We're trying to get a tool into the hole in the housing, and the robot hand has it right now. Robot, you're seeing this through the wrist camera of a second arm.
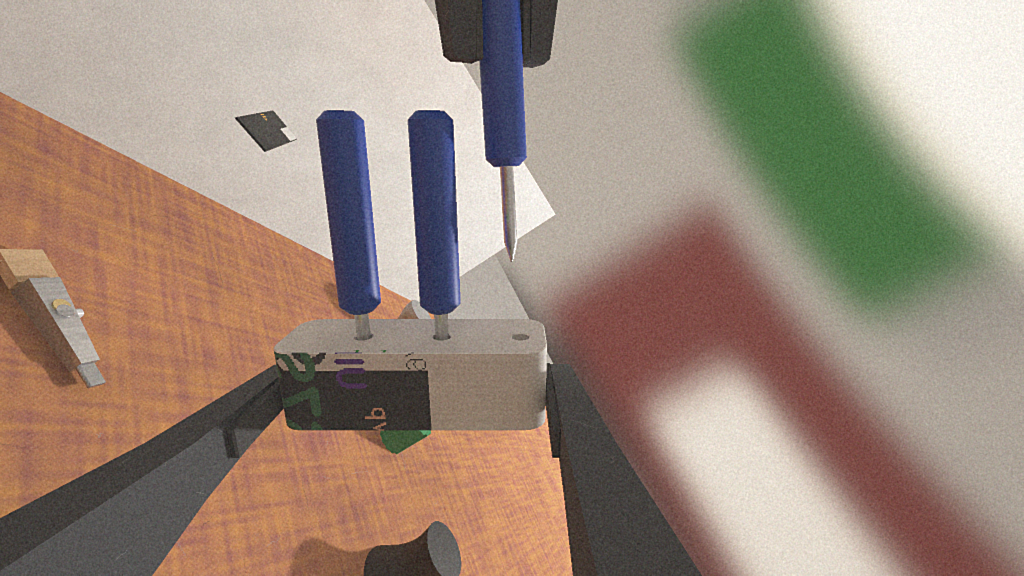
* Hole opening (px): (520, 336)
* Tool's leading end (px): (511, 261)
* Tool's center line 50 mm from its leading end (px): (501, 64)
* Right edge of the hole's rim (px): (529, 336)
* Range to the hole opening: 12.8 cm
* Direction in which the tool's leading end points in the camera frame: [0.05, 0.97, 0.22]
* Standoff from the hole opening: 20 mm
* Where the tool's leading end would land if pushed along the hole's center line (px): (511, 327)
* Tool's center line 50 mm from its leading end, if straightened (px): (510, 60)

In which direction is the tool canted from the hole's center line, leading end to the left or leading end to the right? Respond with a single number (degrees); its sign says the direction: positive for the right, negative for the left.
3

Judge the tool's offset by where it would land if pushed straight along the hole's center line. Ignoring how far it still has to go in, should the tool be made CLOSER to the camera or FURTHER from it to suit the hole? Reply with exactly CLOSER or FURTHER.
CLOSER

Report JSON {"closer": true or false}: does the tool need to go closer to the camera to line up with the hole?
{"closer": true}

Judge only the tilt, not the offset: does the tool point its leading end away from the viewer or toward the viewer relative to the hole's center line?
Toward
